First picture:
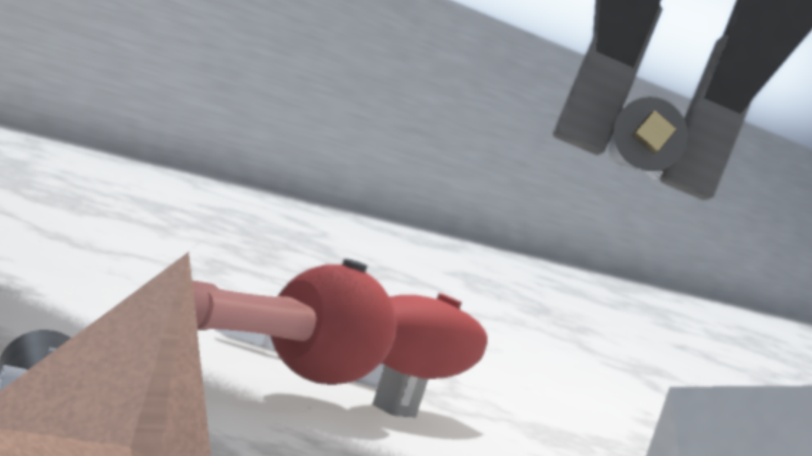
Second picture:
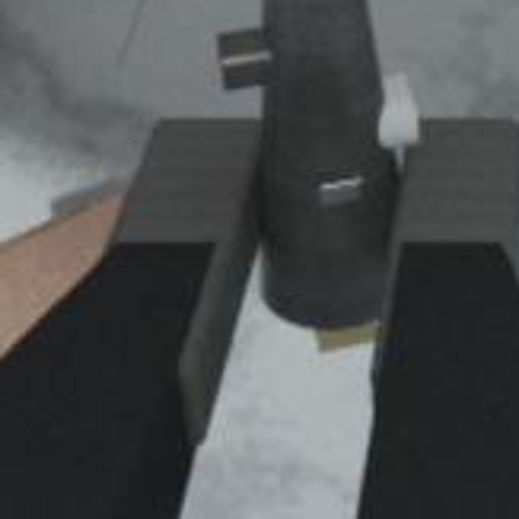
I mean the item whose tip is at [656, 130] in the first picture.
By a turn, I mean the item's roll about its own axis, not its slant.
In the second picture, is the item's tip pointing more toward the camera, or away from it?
away

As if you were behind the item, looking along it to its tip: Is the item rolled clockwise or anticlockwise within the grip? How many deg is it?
anticlockwise, 17°

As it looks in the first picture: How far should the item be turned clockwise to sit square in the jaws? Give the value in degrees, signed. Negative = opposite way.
-17

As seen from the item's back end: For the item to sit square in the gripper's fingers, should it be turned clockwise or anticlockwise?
clockwise
